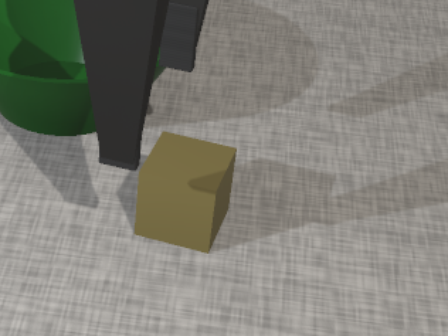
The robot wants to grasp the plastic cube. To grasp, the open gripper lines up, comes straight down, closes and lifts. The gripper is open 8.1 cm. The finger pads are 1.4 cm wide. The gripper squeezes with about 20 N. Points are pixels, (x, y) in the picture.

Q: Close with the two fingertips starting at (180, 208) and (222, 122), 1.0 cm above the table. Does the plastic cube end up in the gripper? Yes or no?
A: No
